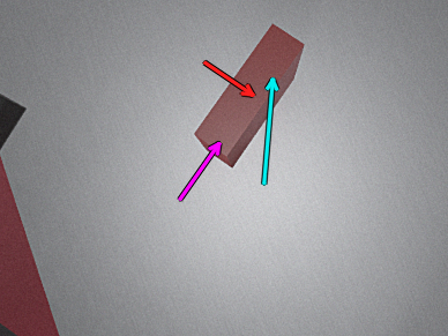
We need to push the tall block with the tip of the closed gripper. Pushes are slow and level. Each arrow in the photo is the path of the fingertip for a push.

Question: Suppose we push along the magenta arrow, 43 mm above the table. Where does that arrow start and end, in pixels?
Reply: From (180, 199) to (219, 143)

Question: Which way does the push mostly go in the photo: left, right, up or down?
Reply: up

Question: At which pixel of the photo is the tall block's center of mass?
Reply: (250, 102)

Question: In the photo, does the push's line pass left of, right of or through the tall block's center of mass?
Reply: Through it

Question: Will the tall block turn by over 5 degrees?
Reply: No.
